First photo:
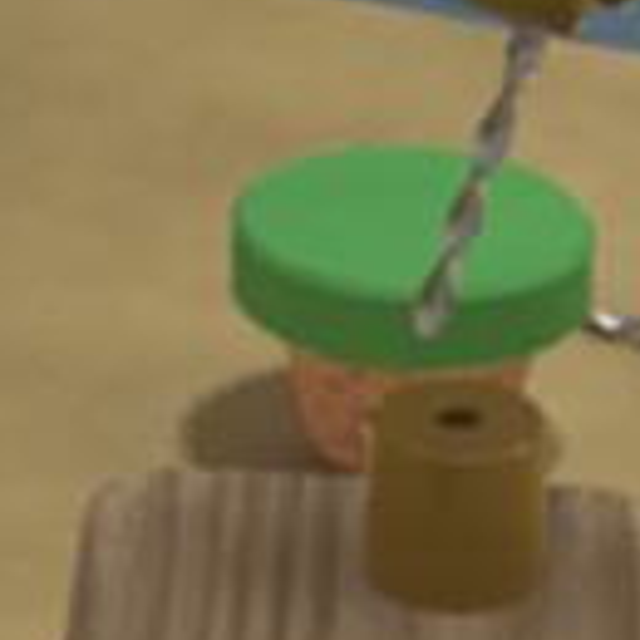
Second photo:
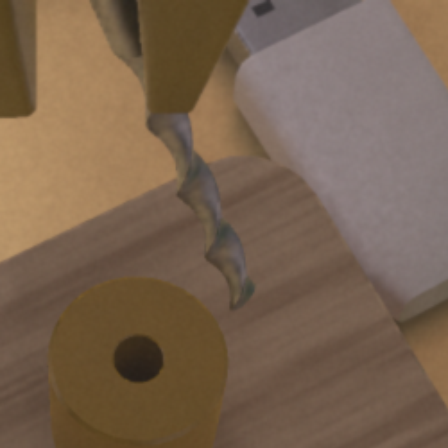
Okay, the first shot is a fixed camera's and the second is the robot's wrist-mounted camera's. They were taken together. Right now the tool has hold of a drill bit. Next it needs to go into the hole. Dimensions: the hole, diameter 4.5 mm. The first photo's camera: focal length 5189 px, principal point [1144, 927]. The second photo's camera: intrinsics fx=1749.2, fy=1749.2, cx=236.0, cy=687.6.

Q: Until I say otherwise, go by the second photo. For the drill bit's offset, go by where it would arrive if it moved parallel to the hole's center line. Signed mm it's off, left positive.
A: -8.2 mm

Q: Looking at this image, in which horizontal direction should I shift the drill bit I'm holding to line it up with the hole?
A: To the left.

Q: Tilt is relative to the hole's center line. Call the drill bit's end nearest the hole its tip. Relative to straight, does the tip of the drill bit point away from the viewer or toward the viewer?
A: toward

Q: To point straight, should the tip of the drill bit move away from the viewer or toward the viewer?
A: away

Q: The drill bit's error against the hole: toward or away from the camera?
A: Away

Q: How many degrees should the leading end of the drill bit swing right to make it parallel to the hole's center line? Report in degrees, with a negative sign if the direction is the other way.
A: -20

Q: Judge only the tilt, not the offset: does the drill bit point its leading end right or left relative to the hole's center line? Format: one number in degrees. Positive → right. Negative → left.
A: 20
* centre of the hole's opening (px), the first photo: [458, 417]
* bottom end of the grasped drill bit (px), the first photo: [422, 332]
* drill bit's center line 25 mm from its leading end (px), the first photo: [518, 69]
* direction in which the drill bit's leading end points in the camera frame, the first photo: [-0.38, 0.88, 0.28]
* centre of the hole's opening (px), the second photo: [138, 358]
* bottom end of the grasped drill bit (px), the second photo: [242, 296]
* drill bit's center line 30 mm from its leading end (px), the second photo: [136, 48]
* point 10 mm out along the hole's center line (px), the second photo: [141, 311]
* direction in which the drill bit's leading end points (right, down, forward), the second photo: [0.25, 0.37, 0.90]
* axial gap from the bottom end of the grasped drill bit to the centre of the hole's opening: 12.0 mm
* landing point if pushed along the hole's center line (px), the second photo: [230, 353]
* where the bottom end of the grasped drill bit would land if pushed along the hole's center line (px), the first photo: [418, 453]
